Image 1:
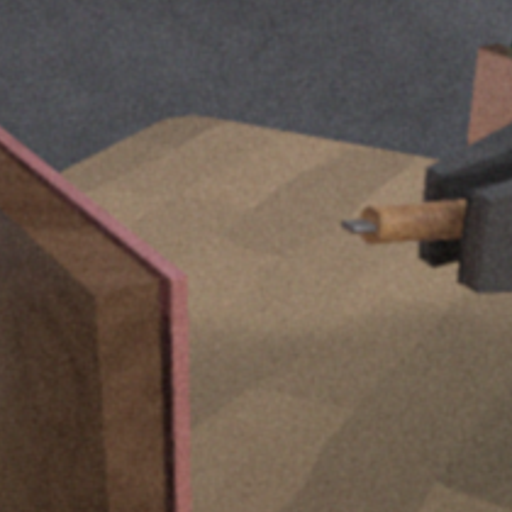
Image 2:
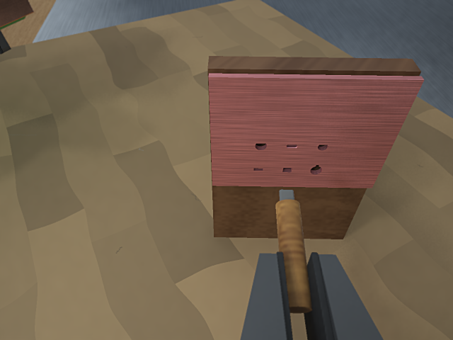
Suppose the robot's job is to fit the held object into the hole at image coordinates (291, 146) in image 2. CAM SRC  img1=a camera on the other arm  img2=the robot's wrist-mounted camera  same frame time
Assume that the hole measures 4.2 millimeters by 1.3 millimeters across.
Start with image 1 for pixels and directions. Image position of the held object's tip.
[347, 227]

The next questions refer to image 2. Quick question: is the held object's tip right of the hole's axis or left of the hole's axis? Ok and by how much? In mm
4.0 mm left

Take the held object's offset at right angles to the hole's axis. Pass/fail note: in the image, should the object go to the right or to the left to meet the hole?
To the right

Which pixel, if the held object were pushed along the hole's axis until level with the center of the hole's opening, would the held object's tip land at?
[274, 102]

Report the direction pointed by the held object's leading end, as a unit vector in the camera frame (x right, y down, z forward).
[0.02, -0.82, 0.58]

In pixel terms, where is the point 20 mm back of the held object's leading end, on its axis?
[292, 260]

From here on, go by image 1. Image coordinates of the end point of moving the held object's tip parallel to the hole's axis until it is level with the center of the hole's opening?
[115, 280]

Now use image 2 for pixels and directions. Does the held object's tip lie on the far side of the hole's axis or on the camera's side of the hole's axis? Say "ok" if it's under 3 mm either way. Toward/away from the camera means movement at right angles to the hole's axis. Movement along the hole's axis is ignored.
camera's side

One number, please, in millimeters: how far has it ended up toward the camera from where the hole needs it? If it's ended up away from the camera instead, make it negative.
+22.3 mm

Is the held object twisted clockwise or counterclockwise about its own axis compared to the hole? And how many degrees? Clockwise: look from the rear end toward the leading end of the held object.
Hard to tell from this view: probably between 24° clockwise and 7° counterclockwise. I'd look again from closer, or from another side.

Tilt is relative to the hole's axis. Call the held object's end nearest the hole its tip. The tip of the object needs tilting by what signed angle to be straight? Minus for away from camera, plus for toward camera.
-7°

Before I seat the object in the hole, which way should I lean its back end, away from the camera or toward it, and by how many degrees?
Toward the camera, by 7 degrees.

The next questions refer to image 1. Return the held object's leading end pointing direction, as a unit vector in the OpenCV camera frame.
[-0.88, 0.18, -0.44]

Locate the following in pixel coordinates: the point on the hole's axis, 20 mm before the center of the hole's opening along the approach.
[204, 348]

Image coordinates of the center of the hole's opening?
[98, 376]

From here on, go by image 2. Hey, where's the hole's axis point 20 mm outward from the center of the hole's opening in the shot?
[298, 183]

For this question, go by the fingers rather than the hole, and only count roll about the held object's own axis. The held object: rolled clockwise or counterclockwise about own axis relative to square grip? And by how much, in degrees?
Can't tell exactly from this view: somewhere between 16° clockwise and 15° counterclockwise. I'd look again from closer, or from another side.

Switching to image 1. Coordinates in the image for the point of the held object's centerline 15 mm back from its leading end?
[420, 221]

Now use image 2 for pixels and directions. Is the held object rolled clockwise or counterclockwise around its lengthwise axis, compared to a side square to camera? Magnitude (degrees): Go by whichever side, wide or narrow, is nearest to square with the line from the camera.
Can't tell exactly from this view: somewhere between 29° clockwise and 3° counterclockwise. A closer look or another angle would help.

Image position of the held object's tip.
[286, 190]

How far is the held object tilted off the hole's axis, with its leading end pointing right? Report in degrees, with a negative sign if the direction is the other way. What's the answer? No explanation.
+2

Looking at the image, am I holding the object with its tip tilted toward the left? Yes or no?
No

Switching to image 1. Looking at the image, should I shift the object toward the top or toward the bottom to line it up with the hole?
Shift it toward the bottom of the image.

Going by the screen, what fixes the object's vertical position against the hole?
Bring it lower
